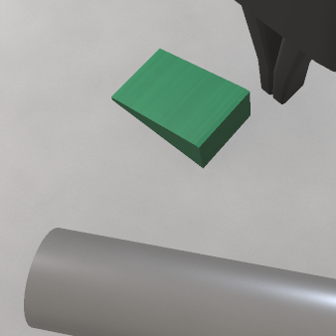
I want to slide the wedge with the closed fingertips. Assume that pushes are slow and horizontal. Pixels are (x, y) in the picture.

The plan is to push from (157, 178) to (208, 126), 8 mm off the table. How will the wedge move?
It slides, and turns counterclockwise by about 25° (seen from above).
